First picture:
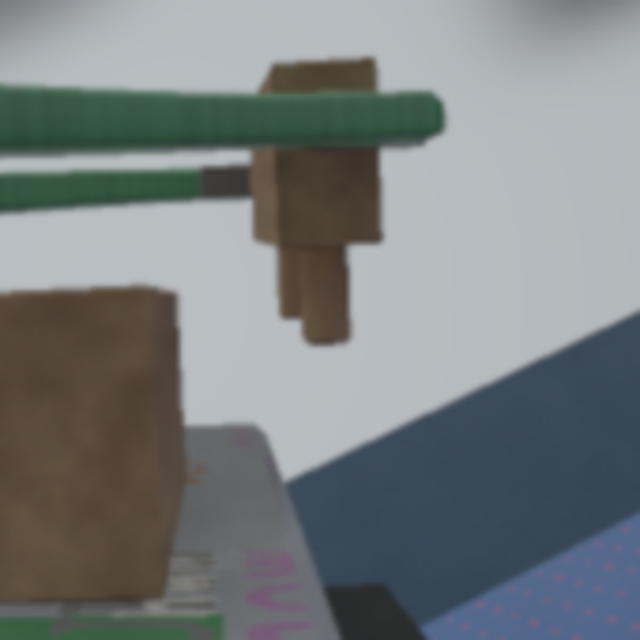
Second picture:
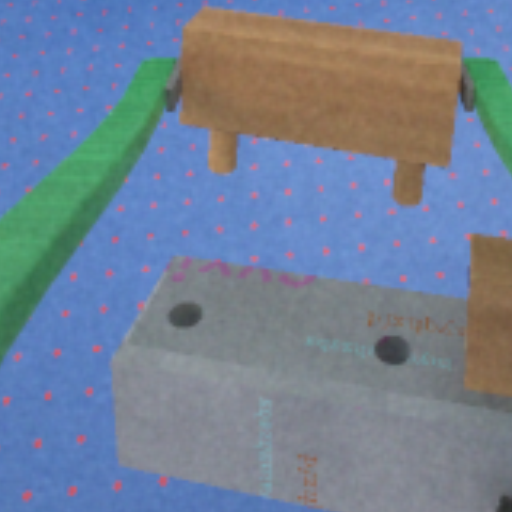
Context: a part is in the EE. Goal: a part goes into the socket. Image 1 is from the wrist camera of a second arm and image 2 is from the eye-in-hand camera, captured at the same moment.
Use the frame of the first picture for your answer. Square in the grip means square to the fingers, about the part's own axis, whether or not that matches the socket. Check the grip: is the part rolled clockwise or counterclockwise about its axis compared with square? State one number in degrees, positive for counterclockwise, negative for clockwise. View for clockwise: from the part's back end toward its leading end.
-11
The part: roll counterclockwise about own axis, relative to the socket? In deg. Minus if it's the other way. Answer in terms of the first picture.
1
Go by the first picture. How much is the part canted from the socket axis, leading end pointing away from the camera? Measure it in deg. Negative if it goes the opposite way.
4
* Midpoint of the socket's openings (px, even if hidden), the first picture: (150, 447)
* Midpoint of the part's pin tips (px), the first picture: (310, 329)
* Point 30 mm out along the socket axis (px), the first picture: (140, 233)
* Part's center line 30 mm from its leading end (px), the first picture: (302, 111)
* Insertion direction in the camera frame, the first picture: [0.05, 1.00, 0.00]
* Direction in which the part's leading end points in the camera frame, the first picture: [0.05, 1.00, 0.06]
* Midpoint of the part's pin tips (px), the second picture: (312, 183)
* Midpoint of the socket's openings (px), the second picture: (286, 331)
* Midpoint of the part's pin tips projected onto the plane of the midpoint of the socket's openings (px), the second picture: (312, 248)
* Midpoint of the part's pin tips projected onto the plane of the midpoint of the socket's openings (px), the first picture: (316, 441)
